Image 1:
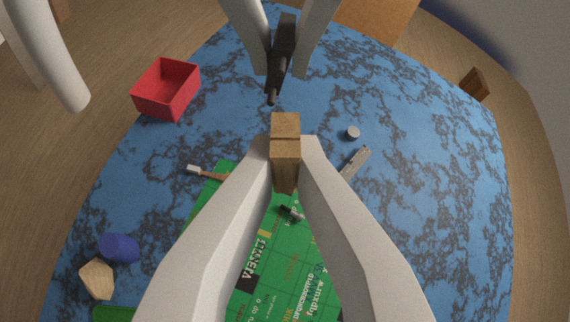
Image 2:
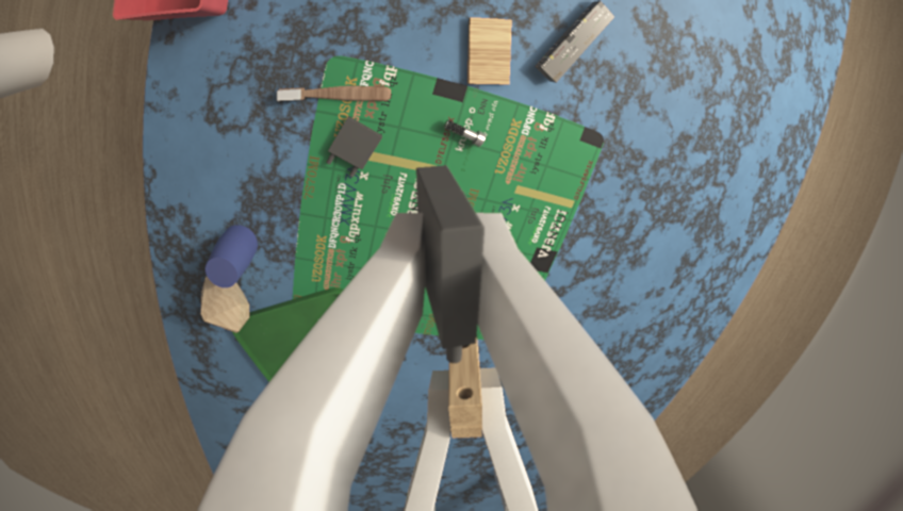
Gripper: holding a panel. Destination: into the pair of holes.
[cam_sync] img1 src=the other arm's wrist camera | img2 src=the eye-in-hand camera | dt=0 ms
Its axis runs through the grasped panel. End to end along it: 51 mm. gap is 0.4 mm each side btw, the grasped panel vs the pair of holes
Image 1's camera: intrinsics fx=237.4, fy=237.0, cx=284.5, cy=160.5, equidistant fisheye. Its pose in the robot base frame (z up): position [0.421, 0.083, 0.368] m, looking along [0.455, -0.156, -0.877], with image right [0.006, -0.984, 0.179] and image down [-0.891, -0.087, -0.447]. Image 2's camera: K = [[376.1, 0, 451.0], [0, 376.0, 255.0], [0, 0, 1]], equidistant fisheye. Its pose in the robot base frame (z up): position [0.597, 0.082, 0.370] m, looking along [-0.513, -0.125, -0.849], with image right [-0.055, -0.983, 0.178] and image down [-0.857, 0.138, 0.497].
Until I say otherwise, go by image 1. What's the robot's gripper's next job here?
Swing the panel's tail end 3° left and 3° away from the camera, pivoting on its tip. Roll it 13° clockwise, as seen from its tail end. Move the panel 6 mm right and 5 mm away from the camera. Then guide it straight in.

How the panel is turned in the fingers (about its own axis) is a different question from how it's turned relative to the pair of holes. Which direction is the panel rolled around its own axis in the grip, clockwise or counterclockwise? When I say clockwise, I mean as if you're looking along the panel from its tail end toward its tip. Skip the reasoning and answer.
Counterclockwise
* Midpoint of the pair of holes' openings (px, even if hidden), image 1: [285, 135]
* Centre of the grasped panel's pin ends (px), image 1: [274, 90]
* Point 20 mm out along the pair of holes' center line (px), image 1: [285, 105]
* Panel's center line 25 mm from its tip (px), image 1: [278, 60]
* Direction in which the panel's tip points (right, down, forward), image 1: [-0.07, 0.91, -0.40]
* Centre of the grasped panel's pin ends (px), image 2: [445, 329]
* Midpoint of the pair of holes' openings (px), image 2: [464, 366]
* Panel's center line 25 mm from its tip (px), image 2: [444, 270]
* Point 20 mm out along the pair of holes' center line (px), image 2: [462, 329]
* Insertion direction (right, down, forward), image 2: [0.05, 0.85, 0.52]
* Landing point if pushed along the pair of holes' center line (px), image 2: [449, 378]
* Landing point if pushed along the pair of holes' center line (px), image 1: [273, 129]

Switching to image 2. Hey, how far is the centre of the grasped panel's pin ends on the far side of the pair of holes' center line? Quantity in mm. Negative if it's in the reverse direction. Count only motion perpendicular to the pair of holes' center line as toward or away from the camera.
-5

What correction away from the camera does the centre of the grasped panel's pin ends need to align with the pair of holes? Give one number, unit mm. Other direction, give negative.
5
